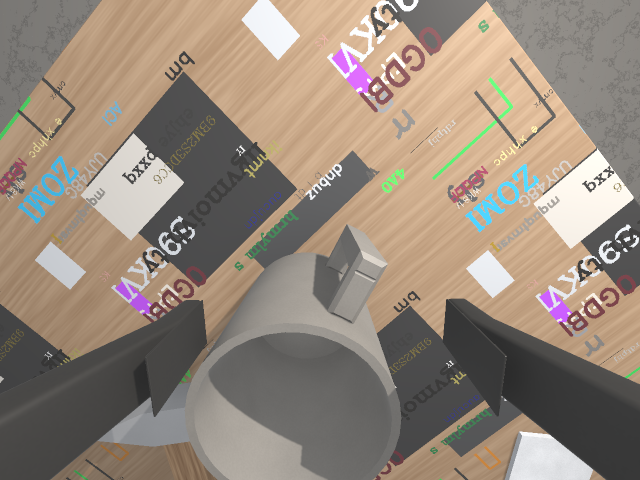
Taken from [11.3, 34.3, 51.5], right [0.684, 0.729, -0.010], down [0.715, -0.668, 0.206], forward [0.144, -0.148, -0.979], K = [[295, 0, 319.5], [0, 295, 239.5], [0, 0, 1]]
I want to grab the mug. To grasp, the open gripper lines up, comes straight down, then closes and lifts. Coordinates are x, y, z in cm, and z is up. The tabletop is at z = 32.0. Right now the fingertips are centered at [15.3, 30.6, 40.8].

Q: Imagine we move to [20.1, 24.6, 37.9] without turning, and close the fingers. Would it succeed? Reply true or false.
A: false

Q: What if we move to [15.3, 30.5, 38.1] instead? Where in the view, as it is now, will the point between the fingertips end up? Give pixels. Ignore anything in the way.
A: [323, 294]

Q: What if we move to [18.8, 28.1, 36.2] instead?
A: [333, 350]

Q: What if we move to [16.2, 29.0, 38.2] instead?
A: [312, 328]

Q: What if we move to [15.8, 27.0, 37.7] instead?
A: [279, 342]

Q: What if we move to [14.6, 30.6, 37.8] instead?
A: [313, 281]

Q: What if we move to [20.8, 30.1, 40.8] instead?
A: [403, 416]

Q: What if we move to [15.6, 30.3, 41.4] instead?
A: [322, 339]
